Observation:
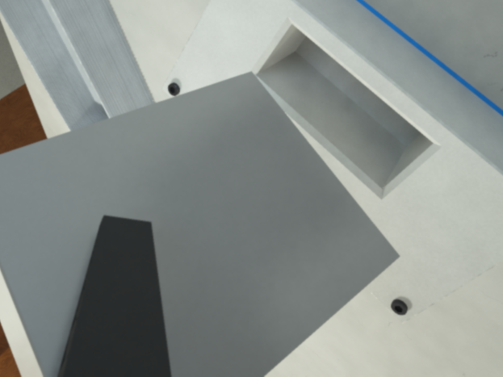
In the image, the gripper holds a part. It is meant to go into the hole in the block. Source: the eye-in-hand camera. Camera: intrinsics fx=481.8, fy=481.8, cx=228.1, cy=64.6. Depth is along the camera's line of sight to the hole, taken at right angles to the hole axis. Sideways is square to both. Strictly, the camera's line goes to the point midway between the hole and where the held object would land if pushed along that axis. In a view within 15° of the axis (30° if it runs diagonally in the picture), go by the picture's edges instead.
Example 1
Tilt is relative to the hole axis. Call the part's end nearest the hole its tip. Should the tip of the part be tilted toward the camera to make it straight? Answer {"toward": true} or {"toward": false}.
{"toward": false}
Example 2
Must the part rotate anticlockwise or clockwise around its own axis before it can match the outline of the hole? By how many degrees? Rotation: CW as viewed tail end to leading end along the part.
0°
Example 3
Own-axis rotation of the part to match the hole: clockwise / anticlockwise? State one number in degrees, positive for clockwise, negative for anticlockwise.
0
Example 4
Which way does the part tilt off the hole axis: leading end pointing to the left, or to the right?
right
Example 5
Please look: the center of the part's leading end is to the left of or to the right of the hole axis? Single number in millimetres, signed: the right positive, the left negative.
6
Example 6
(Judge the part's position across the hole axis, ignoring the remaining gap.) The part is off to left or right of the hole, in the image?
Right
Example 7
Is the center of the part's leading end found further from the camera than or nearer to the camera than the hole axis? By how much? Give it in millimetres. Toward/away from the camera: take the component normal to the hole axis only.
0 mm
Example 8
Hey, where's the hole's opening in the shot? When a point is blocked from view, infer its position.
(334, 108)
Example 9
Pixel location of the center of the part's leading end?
(298, 178)
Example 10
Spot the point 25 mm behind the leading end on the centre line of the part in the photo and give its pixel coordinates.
(224, 220)
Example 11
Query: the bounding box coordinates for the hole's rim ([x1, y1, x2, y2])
[253, 24, 432, 192]
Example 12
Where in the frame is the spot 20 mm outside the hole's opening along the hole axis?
(310, 132)
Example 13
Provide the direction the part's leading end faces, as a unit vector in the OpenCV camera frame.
[0.76, -0.23, 0.61]
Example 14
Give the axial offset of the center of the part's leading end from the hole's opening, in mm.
39
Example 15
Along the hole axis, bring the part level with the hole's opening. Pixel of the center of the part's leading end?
(348, 121)
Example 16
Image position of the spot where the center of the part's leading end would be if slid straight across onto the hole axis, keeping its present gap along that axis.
(281, 161)
